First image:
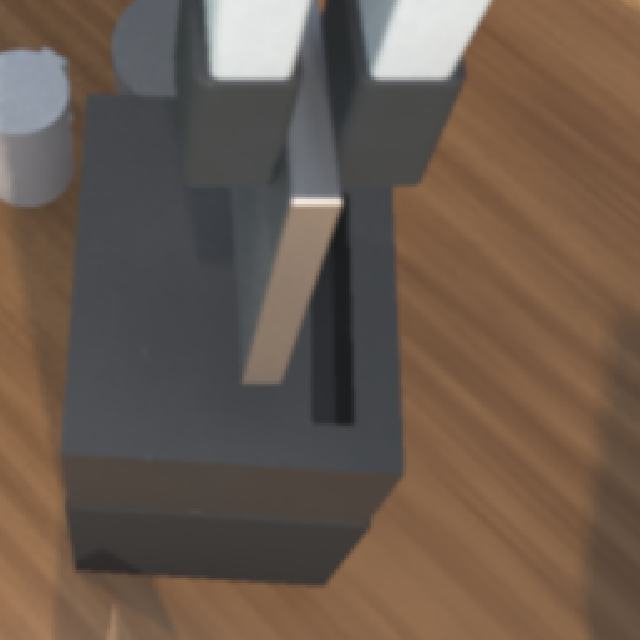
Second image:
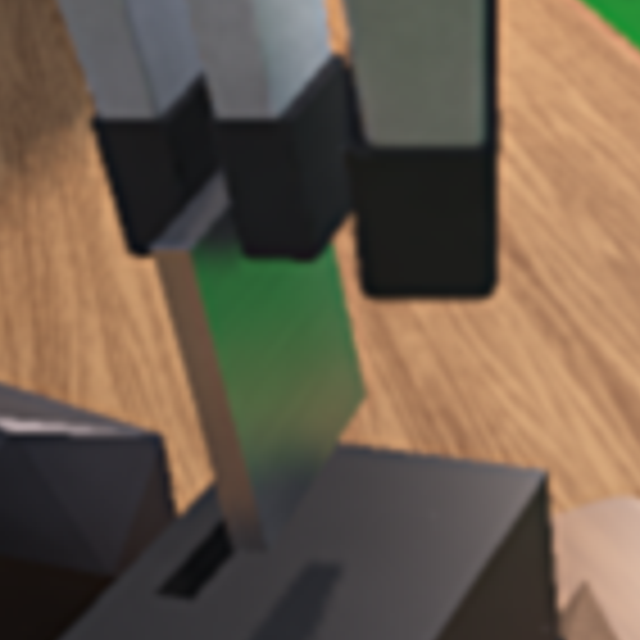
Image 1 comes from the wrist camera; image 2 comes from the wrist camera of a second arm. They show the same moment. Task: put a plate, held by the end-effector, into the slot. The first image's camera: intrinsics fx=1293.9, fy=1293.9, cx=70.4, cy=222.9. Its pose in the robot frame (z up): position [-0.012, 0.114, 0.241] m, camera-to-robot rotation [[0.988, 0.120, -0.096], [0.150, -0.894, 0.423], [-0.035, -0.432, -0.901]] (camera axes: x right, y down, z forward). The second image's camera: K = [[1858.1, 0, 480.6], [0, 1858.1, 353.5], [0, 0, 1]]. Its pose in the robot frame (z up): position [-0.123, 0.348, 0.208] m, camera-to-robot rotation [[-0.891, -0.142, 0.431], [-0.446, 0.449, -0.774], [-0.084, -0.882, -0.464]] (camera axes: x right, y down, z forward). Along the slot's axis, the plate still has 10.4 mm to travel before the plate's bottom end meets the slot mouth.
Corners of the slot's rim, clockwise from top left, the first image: (309, 191), (349, 192), (355, 426), (311, 423)
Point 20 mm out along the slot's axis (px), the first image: (355, 241)
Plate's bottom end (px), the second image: (304, 469)
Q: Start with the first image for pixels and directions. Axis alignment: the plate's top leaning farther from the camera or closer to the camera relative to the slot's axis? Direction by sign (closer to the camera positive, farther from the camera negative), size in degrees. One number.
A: -6
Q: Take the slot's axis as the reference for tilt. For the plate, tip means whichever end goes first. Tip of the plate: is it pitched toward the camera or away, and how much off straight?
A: Toward, 6°
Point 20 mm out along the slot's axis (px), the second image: (215, 391)
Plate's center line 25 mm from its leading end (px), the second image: (262, 300)
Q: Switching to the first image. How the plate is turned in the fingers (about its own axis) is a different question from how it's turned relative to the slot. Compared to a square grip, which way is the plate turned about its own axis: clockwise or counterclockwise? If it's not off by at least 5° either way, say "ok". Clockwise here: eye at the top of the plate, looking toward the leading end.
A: ok
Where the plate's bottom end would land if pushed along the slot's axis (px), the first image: (246, 296)
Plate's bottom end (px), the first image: (253, 265)
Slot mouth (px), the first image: (331, 303)
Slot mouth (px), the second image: (237, 524)
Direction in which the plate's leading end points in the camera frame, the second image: [0.15, 0.84, 0.53]
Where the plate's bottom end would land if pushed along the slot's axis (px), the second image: (314, 538)
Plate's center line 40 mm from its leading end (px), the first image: (300, 74)
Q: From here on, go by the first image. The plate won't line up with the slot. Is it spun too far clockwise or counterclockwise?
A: It's spun 3° too far counterclockwise.
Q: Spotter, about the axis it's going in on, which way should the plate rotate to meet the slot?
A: Clockwise
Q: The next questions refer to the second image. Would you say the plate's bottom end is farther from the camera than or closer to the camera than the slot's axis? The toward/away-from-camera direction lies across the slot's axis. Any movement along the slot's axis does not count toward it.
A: Closer
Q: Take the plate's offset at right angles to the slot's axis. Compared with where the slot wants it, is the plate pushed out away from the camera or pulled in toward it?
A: Pulled in
